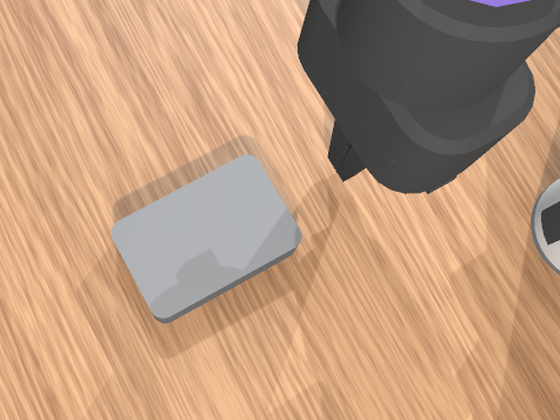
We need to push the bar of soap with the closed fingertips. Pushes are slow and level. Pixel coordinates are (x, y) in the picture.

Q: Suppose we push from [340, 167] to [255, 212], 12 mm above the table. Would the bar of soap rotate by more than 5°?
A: No.
